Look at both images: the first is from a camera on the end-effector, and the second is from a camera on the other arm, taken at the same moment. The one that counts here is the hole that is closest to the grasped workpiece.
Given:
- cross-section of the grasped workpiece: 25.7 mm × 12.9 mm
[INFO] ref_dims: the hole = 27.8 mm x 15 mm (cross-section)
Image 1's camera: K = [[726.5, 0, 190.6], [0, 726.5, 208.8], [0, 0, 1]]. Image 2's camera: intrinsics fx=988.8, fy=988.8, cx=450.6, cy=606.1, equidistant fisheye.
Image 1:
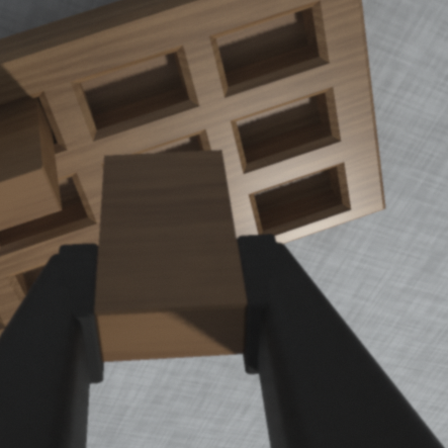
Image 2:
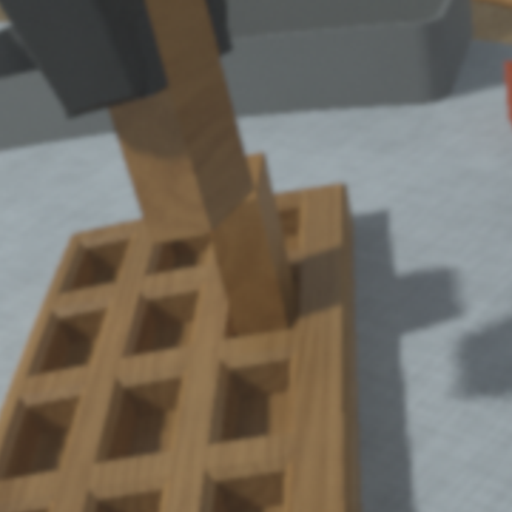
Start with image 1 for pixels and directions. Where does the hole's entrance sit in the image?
(136, 94)

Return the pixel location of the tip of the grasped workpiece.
(164, 175)

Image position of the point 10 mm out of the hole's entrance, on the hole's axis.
(142, 109)

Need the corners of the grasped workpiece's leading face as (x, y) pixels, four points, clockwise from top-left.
(106, 155), (219, 150), (219, 193), (111, 199)

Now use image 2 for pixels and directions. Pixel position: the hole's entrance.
(254, 392)

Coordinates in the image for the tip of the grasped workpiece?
(205, 216)

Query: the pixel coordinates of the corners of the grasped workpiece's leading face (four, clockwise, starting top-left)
(155, 245), (201, 201), (253, 191), (210, 234)

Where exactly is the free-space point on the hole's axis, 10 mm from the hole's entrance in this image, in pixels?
(244, 357)

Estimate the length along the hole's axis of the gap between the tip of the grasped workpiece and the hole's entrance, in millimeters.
45.3

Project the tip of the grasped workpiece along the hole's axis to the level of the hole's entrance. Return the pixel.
(253, 390)

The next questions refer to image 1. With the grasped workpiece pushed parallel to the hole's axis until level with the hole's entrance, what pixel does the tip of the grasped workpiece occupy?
(134, 96)

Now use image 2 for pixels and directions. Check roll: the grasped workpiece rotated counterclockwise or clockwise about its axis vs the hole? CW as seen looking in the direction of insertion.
clockwise

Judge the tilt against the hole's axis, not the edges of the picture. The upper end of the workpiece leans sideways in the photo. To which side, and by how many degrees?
Left, 2°

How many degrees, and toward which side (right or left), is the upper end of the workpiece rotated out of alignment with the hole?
2° to the left

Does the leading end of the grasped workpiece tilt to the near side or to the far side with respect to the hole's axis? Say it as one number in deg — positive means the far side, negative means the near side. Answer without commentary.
-11

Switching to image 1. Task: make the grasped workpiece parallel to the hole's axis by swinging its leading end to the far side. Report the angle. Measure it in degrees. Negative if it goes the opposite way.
4

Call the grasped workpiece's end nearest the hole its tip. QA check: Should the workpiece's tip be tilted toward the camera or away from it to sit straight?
The tip should be tilted 4° away from the camera.

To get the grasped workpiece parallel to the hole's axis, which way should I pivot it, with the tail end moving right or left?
right

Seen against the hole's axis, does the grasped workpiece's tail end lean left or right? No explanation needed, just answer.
left
